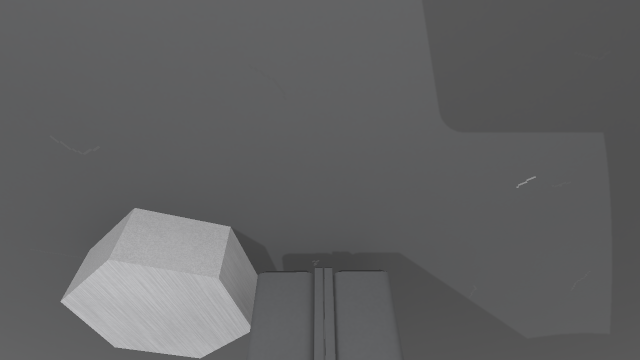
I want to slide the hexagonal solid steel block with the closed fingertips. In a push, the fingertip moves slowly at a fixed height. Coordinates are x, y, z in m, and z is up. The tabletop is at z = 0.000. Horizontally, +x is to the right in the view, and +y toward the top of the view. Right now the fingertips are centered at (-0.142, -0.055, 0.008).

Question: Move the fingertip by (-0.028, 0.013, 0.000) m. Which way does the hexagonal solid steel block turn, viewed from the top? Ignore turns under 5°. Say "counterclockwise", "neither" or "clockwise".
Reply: counterclockwise

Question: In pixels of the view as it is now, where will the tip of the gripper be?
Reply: (204, 260)

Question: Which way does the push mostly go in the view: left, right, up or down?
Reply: left

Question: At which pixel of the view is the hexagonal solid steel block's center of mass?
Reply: (170, 289)
